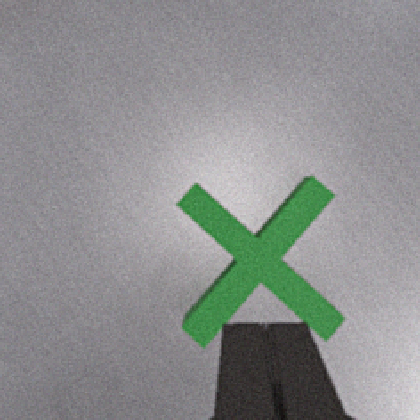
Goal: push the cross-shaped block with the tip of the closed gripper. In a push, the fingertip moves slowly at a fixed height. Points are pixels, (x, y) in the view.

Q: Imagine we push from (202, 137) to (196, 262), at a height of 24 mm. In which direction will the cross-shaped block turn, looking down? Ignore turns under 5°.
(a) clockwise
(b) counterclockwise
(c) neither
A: b
